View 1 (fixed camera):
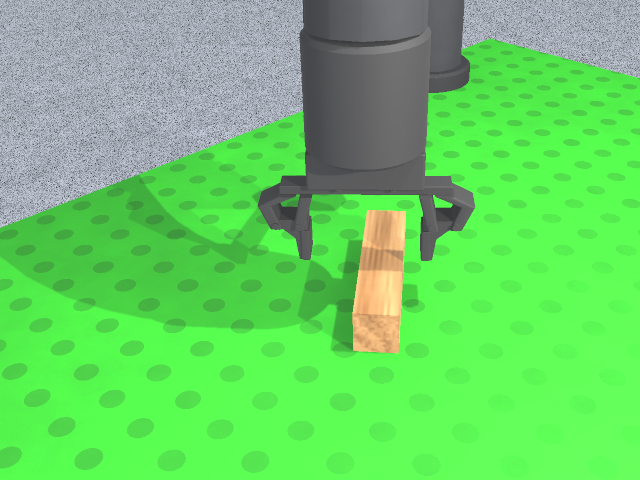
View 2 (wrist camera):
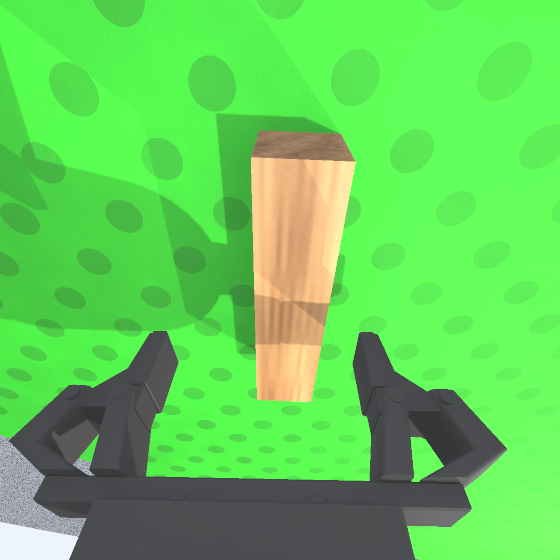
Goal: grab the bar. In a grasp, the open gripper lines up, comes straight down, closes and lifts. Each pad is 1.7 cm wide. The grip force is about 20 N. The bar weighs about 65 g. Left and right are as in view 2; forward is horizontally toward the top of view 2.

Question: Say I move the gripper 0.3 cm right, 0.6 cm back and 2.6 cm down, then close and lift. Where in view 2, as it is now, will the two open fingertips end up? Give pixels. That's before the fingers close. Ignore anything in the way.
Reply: [198, 311] and [350, 312]

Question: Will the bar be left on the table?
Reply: No.

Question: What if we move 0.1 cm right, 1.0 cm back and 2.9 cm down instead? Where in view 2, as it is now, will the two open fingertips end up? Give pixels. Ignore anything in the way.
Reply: [198, 313] and [344, 313]

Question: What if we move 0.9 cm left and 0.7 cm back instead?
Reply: [155, 357] and [330, 358]

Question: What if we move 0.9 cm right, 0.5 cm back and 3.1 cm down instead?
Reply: [212, 304] and [360, 304]

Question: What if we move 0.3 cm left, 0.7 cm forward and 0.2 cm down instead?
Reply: [164, 332] and [350, 333]
